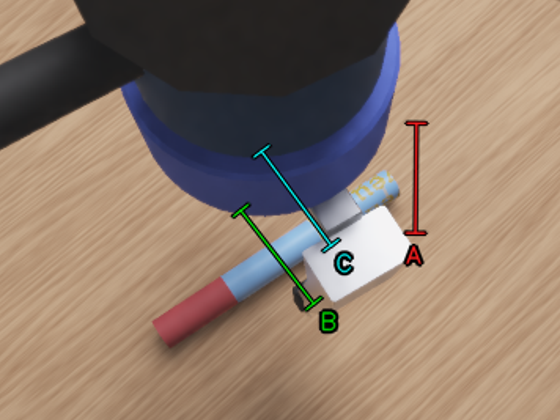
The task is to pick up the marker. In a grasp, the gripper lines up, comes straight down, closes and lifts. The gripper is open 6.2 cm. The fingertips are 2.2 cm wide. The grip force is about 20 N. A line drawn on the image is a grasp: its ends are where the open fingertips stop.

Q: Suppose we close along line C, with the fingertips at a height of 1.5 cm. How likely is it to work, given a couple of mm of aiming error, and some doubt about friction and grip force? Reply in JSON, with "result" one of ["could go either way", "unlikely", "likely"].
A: {"result": "unlikely"}
